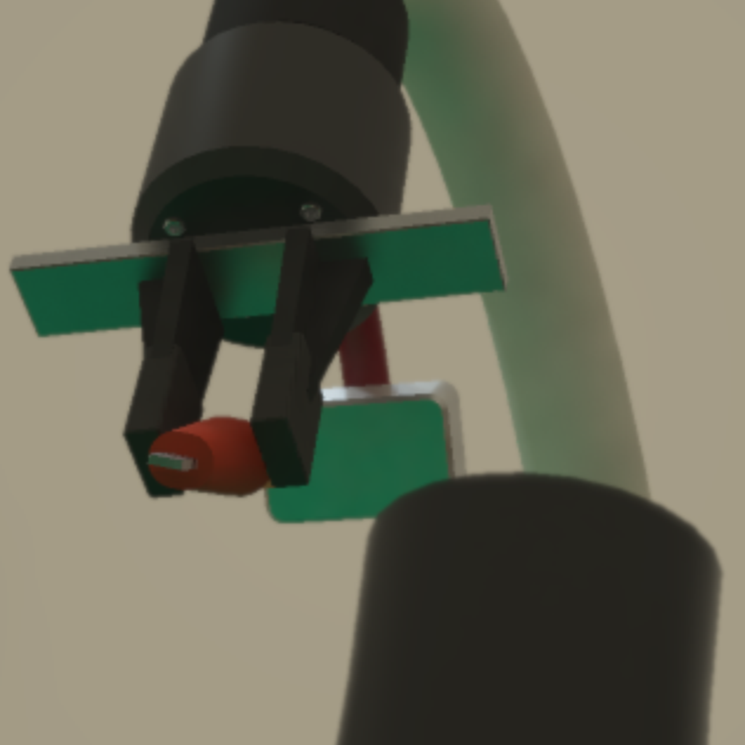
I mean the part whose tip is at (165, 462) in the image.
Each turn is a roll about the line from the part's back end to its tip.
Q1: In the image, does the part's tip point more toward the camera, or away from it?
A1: Toward
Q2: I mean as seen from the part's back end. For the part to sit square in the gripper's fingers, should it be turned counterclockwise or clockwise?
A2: Clockwise
